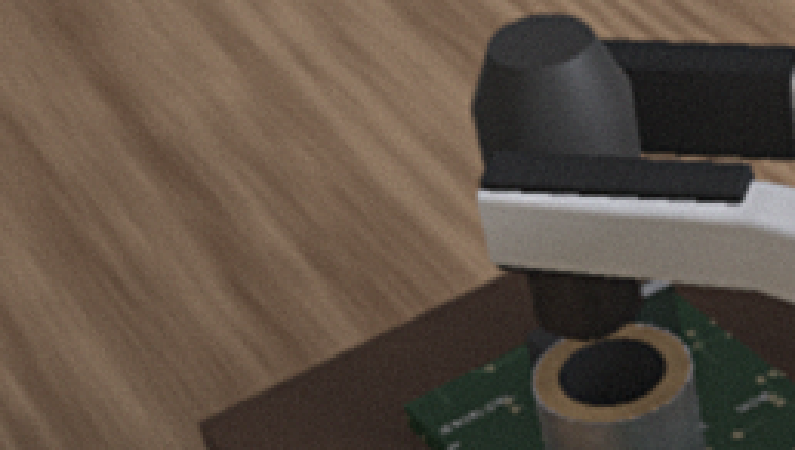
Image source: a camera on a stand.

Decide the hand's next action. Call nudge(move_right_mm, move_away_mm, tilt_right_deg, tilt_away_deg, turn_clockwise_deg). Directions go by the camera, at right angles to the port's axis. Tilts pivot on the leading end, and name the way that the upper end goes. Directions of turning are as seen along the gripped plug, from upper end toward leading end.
nudge(1.3, -1.4, 0, 0, 0)
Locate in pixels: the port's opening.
x=612, y=372
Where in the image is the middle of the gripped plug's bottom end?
x=591, y=317
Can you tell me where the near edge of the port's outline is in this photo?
x=618, y=406
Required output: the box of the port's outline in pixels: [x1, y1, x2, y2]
[557, 338, 667, 407]
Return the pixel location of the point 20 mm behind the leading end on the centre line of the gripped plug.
x=565, y=175
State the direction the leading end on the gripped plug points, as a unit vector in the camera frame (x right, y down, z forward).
[0.07, 0.75, 0.66]
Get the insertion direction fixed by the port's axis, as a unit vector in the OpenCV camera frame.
[0.07, 0.75, 0.66]
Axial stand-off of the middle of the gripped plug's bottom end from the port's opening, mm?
7.4 mm
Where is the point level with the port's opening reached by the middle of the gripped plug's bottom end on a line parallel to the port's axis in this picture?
x=600, y=366
